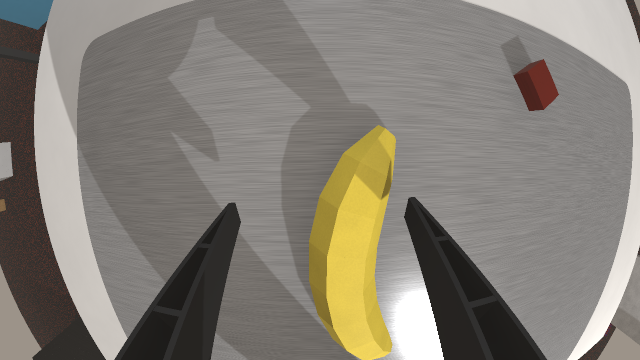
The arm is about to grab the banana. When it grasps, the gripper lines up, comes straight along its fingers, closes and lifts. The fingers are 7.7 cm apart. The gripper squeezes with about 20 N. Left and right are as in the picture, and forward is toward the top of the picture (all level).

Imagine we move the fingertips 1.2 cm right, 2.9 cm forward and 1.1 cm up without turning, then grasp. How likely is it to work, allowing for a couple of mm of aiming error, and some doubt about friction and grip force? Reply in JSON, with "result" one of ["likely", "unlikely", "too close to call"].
{"result": "unlikely"}

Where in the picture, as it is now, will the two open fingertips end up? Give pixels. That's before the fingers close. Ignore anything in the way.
(253, 148) and (442, 145)

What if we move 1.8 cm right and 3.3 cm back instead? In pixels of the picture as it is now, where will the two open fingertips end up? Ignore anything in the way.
(279, 277) and (431, 267)

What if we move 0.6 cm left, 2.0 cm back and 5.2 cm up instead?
(178, 316) and (435, 316)
